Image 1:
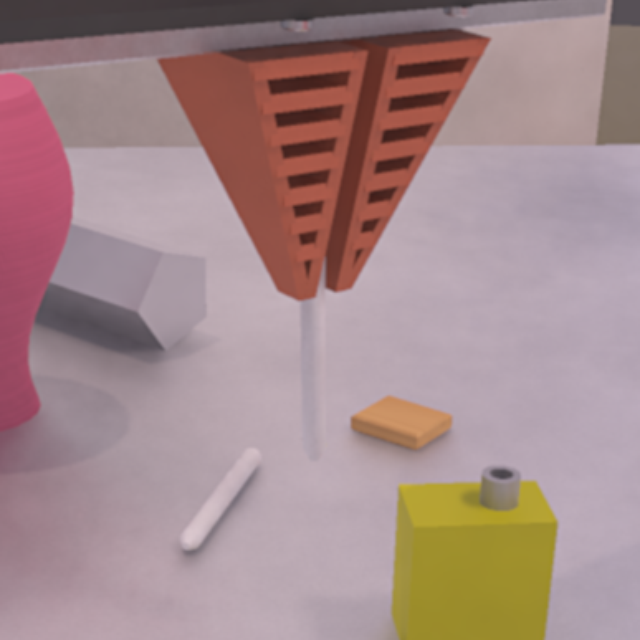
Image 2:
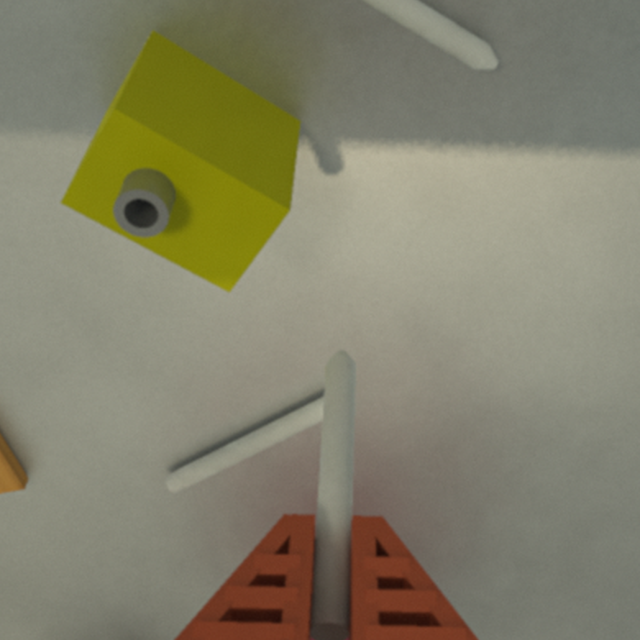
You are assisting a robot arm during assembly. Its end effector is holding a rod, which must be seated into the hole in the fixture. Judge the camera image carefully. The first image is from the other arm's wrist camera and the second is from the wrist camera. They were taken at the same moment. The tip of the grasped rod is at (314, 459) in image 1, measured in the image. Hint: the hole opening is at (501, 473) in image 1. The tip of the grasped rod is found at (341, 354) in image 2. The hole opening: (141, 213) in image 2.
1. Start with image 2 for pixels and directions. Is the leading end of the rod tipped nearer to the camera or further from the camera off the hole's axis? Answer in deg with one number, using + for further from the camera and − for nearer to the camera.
-4
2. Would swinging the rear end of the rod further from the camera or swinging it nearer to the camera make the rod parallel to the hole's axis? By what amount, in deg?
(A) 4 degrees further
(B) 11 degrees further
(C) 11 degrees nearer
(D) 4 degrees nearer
D
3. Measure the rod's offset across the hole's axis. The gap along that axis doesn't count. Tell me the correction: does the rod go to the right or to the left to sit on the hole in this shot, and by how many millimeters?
To the left, 32.0 millimeters
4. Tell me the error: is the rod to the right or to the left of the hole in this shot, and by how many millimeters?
To the right, 32.0 millimeters
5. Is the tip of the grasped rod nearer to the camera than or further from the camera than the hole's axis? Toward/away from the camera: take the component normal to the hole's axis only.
further
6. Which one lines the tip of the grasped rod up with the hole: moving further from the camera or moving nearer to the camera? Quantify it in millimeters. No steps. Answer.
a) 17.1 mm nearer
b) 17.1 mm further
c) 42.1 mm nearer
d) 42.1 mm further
a
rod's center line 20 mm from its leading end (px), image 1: (313, 360)
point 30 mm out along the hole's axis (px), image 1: (514, 329)
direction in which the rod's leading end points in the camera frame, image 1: [-0.04, 0.90, 0.43]
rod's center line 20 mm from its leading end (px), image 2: (337, 453)
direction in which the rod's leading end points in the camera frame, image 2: [0.02, -0.65, 0.76]
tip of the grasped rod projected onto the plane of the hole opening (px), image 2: (341, 344)
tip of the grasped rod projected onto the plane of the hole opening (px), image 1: (314, 470)
